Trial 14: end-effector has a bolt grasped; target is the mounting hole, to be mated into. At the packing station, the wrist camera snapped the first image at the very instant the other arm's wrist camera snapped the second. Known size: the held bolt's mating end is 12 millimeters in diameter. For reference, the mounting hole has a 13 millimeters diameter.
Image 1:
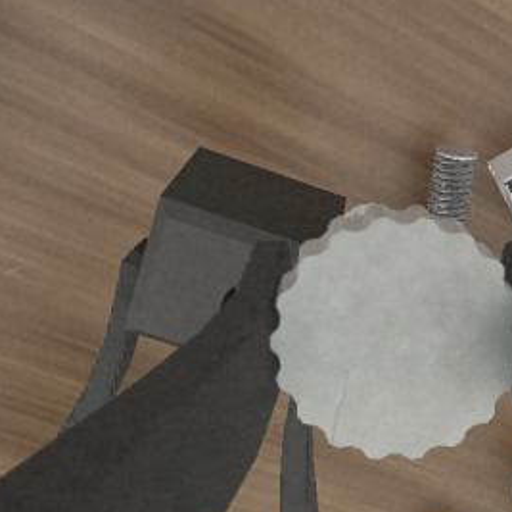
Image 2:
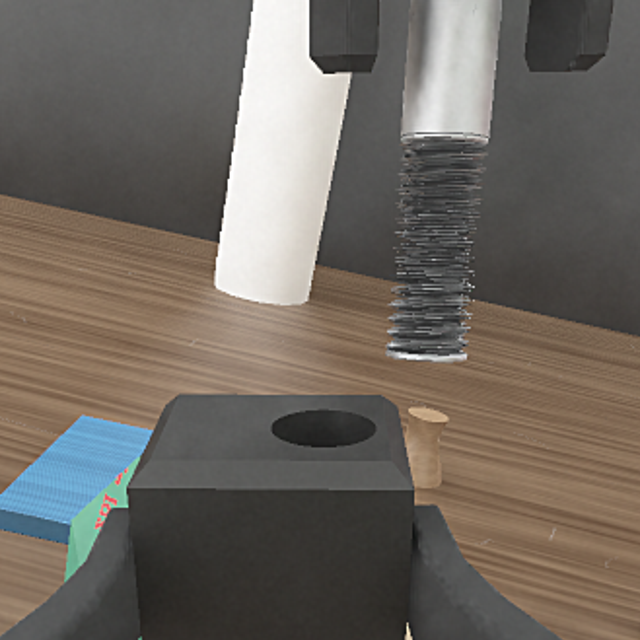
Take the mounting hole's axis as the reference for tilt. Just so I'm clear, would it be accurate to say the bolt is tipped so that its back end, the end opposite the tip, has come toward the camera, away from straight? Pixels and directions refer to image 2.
No
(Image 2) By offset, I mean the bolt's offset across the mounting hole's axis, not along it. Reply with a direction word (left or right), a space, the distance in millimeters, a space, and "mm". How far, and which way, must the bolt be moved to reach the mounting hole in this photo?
left 13.1 mm
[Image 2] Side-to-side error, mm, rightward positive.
13.1 mm
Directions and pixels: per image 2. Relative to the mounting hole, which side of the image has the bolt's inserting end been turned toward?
Left
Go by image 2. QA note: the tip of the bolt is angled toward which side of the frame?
Left
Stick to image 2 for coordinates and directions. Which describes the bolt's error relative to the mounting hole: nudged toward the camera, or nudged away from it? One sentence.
It's nudged away from the camera.
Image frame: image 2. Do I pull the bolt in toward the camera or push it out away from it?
Pull it in toward the camera, 23.2 mm.
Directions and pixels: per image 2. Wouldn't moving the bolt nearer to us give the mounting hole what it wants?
Yes
